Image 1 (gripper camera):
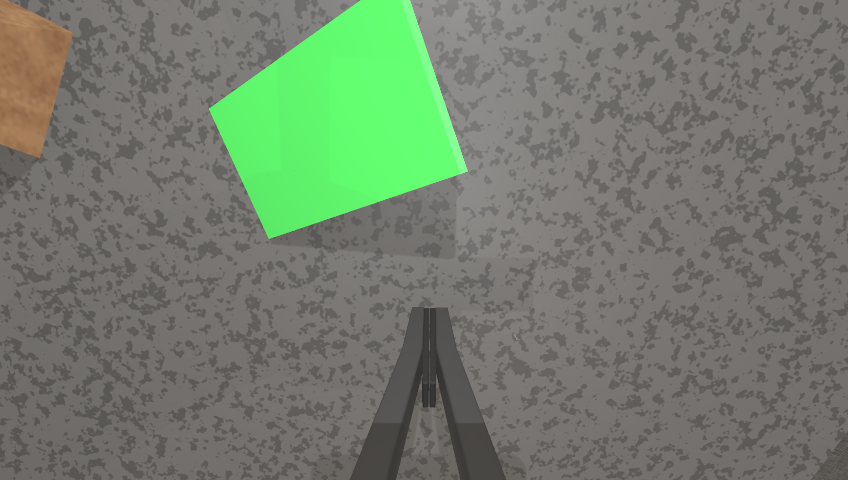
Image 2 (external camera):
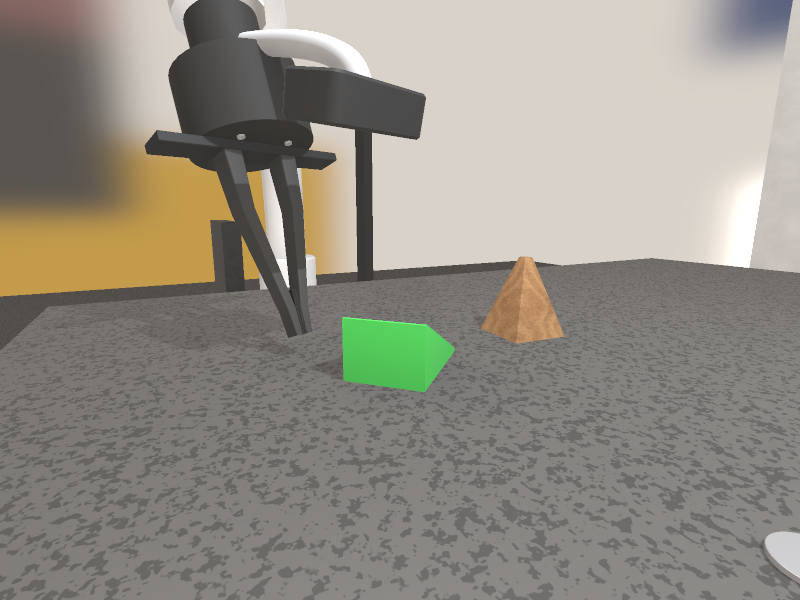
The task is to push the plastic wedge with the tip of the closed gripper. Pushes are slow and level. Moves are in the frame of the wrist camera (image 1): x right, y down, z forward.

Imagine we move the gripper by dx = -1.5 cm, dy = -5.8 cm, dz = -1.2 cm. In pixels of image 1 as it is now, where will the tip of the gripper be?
(382, 139)

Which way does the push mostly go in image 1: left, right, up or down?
up

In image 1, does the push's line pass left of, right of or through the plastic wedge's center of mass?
Right of it

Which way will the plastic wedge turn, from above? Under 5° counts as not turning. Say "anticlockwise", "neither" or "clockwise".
anticlockwise

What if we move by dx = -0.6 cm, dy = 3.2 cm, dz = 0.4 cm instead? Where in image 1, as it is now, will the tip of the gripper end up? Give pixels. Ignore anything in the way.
(412, 409)
